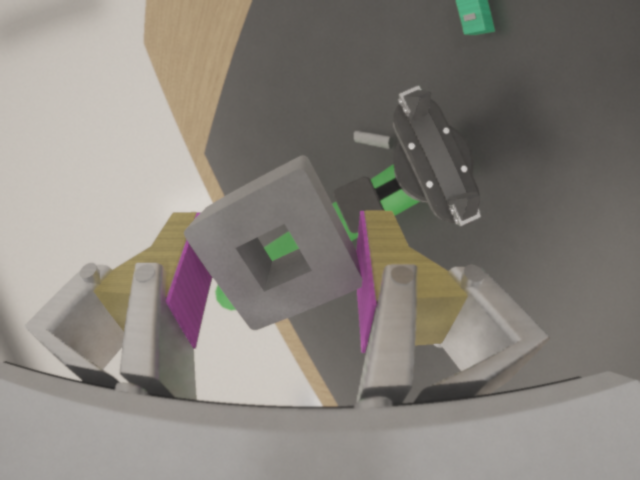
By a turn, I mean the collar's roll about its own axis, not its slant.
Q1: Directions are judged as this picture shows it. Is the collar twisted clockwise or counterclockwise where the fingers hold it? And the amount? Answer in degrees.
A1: counterclockwise, 27 deg
